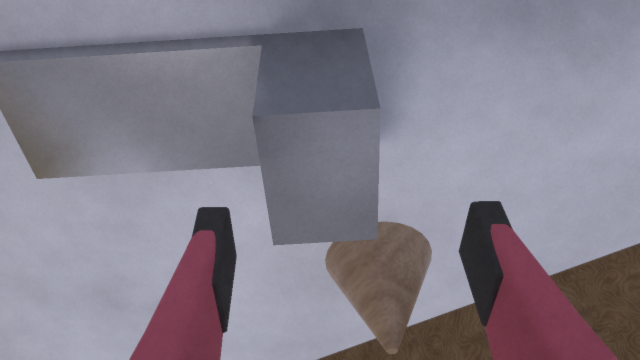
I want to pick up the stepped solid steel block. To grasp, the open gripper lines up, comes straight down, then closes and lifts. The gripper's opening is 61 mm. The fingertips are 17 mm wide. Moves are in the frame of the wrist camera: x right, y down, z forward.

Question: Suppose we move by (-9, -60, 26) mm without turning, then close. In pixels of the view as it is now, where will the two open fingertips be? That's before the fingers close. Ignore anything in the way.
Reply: (219, 32) and (413, 29)

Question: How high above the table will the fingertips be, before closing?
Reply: 31 mm

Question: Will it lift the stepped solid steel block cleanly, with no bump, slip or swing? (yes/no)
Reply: no

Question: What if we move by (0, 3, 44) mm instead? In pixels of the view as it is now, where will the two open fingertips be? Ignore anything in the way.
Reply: (254, 228) and (428, 224)

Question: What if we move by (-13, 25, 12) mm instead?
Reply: (196, 316) and (408, 311)

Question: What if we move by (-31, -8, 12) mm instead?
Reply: (131, 202) and (344, 197)
